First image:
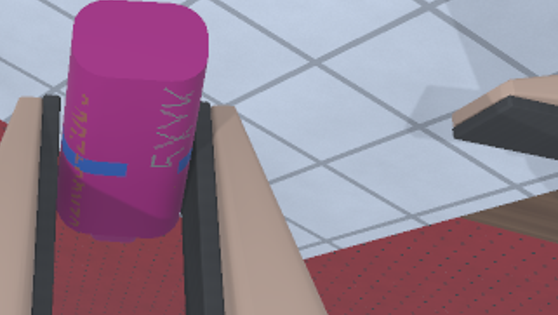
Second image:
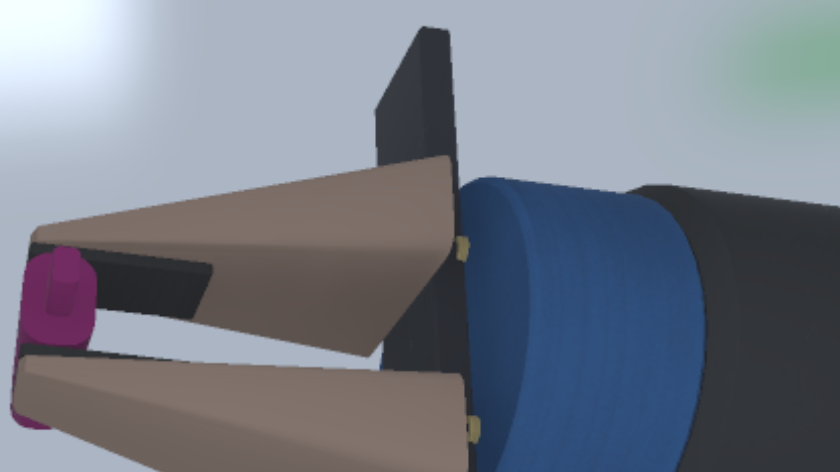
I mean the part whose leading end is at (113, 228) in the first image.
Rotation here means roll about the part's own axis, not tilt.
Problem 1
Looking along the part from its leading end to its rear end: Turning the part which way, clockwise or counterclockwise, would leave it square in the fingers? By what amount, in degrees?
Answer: 1° clockwise
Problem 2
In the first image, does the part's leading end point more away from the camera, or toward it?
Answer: Away
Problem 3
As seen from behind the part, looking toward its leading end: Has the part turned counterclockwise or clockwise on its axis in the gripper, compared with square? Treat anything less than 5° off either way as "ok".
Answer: ok
